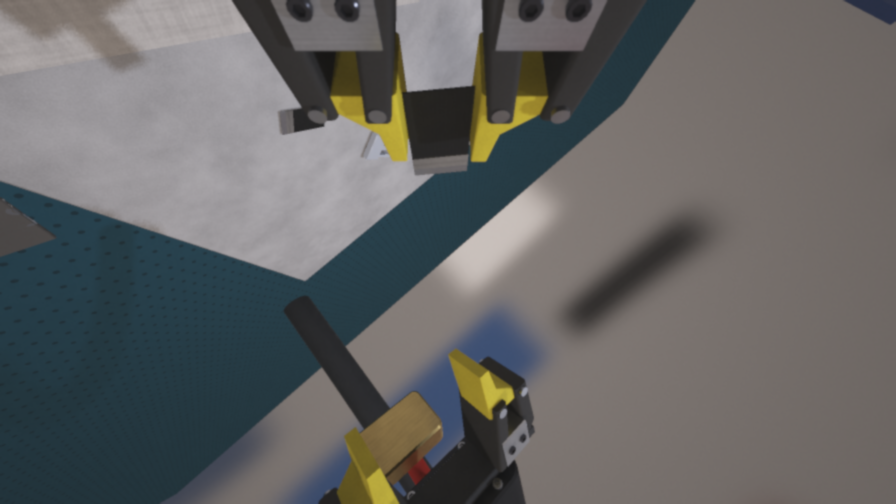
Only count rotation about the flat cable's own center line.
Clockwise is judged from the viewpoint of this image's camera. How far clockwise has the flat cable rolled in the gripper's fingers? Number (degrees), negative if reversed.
-6
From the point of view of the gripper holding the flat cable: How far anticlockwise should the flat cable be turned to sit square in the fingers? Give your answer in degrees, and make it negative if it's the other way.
-6
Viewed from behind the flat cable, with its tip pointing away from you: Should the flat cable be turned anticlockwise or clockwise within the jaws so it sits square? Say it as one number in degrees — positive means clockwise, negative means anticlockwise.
6
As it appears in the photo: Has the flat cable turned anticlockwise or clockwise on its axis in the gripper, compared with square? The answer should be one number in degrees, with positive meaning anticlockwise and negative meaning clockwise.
6
